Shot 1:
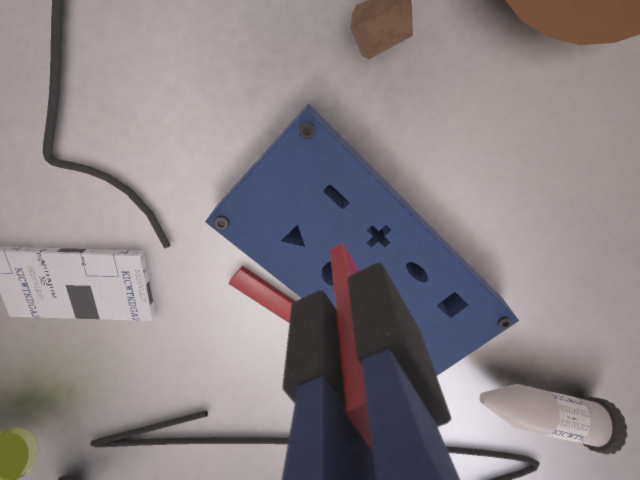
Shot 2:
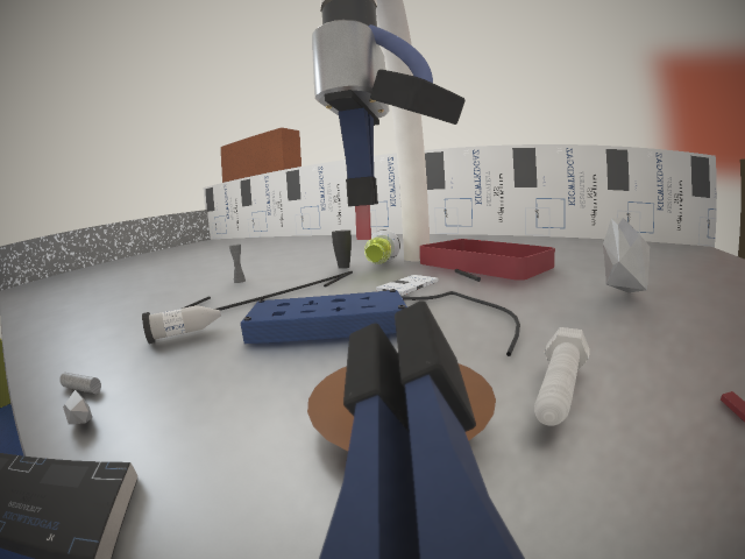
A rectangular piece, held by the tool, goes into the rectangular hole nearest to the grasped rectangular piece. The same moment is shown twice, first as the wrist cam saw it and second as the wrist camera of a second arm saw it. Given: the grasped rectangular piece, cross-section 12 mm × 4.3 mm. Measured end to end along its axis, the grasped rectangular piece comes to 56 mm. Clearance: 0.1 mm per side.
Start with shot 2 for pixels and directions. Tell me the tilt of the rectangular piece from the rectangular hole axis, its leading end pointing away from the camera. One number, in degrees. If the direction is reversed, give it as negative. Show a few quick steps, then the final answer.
If it were straight, the rectangular piece would be seen about 84° from end-on
It's seen about 80° from end-on
Its rear end leans 84 - 80 = 4° toward the camera, so its leading end points away from the camera
Answer: 4
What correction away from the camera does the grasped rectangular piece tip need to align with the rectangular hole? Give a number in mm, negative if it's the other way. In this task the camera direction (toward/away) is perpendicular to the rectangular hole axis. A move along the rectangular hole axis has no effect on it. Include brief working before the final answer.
Shot 2: leading end at [364, 239], rectangular hole at [368, 306]
Shot 1: leading end at [346, 263], rectangular hole at [336, 197]
Let g be the gap along the axis, d the offset away from shot 2's camera, and s the offset to the right in shot 2
s ≈ 0.2 mm
In shot 2 it looks 55.4 mm out along the axis: 0.95 g + 0.3 d = 55.4
In shot 1 it looks 1.1 mm across the axis (right is positive): -0.79 d - 0.61 s = 1.1
Solving: g = 58.8 mm, d = -1.5 mm
Answer: 1.5
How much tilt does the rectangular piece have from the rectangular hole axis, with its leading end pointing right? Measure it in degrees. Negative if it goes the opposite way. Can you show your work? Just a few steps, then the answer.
Leading end at [364, 239]
20 mm back along its center line: [363, 215]
If it were straight, that would be at [362, 215]
The difference has a component of 0.6 px right
At about 1.23 px/mm, that's 0.6 / 1.23 = 0.5 mm
Its rear end leans asin(0.5 / 20) = 1° that way, so its leading end points left
Answer: -1
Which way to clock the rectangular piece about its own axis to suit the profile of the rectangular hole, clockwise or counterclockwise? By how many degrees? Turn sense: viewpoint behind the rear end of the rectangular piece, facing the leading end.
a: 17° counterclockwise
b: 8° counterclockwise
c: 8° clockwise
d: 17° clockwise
a
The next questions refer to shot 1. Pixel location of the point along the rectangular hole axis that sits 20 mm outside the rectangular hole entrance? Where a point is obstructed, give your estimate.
[337, 215]
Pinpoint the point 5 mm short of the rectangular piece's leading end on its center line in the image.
[347, 271]
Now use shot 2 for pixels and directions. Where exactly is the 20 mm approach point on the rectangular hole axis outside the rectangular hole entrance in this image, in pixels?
[366, 284]
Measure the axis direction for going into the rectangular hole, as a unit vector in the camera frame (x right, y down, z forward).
[0.06, 0.97, 0.23]
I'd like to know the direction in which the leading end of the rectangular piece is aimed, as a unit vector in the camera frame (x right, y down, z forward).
[0.04, 0.96, 0.28]
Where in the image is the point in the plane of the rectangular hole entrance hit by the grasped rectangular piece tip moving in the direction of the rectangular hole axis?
[368, 307]
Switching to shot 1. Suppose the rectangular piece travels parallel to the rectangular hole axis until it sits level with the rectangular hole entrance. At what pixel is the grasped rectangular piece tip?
[338, 194]
